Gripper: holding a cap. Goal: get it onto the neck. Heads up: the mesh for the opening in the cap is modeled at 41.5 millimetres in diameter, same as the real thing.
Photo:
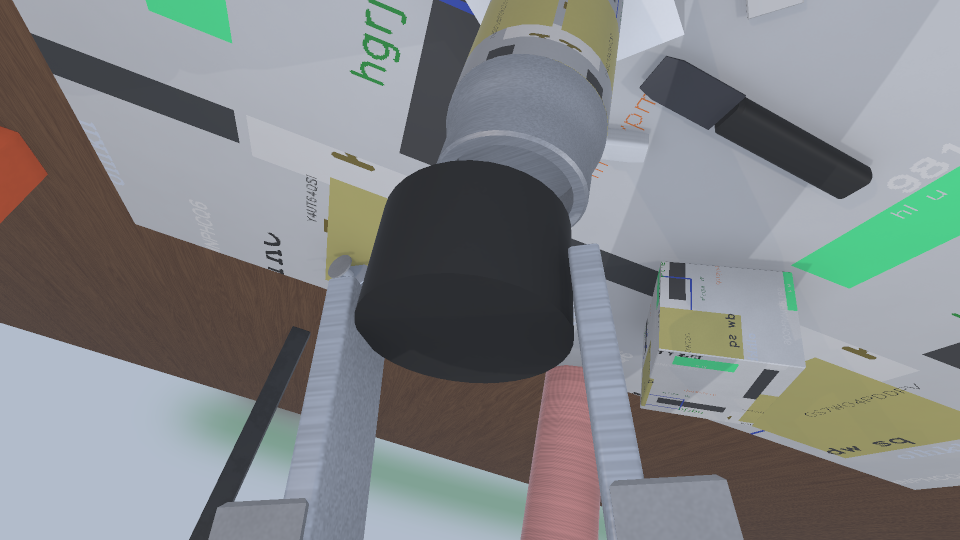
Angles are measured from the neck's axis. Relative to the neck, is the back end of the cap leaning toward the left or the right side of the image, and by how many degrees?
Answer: Toward the right side, 7 degrees
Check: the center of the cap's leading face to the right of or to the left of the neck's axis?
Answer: Left
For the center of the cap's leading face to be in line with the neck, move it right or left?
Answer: Right
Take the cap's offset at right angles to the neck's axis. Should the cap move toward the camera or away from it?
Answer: toward
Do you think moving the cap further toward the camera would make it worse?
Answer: No
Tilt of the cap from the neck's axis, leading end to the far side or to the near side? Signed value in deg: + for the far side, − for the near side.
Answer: 4
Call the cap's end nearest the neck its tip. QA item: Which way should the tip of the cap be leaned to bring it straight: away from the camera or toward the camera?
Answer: The tip should be leaned 4° toward the camera.
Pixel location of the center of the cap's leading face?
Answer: (476, 231)
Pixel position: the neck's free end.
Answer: (509, 194)
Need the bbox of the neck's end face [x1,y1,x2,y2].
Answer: [436, 135, 584, 240]
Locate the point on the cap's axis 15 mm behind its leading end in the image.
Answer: (470, 280)
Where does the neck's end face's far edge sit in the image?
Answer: (496, 237)
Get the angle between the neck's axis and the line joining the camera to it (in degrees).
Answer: 48
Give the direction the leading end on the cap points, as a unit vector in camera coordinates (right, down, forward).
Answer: [0.09, -0.80, 0.59]
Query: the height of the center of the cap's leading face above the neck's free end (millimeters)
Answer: 13.6
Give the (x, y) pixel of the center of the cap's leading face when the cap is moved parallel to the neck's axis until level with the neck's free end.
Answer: (488, 191)
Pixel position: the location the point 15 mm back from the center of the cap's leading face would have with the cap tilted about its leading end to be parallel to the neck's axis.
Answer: (462, 281)
